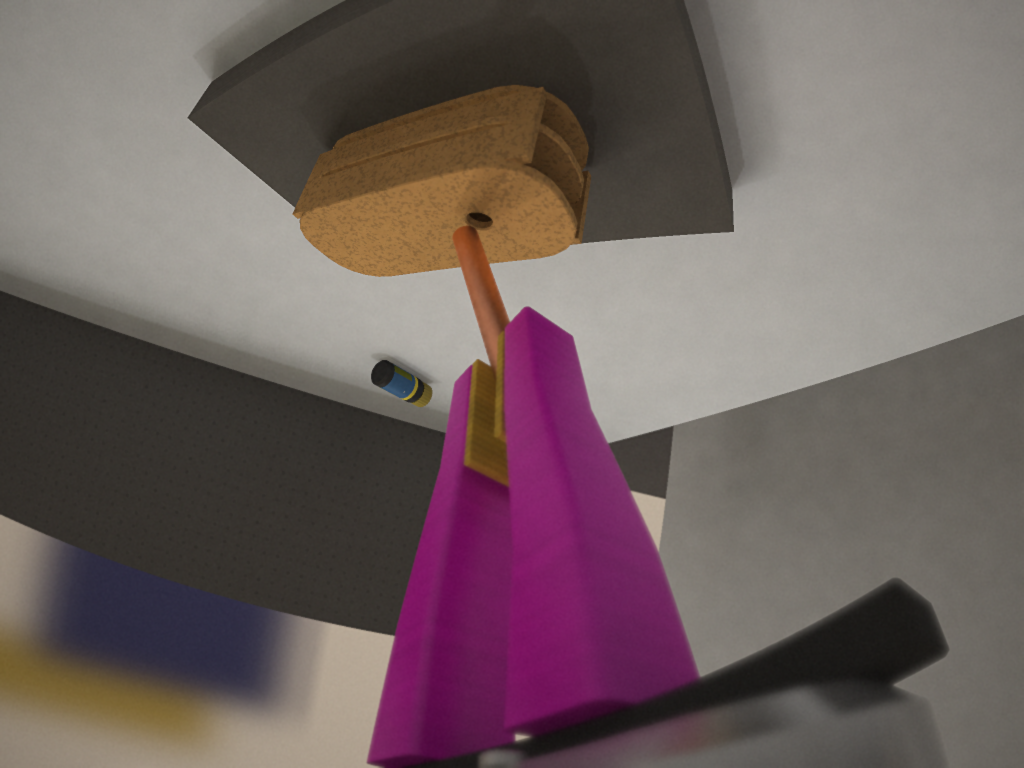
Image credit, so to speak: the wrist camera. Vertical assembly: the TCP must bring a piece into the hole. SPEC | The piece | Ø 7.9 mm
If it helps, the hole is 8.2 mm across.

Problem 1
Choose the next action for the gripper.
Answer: Tilt the piece's rear end 19° left and 25° to the far side, pivoting on its tip. Move the piece 3.2 mm right and 2.2 mm to the near side. Then slide it straight in.
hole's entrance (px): [479, 221]
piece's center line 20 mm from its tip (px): [478, 275]
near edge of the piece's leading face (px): [465, 226]
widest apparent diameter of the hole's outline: 27 px
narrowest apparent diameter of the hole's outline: 15 px
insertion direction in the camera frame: [0.18, -0.93, 0.32]
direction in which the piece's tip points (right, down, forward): [-0.25, -0.76, 0.60]
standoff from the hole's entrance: 4.5 mm
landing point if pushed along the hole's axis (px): [467, 222]
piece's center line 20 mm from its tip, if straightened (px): [449, 291]
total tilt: 31°
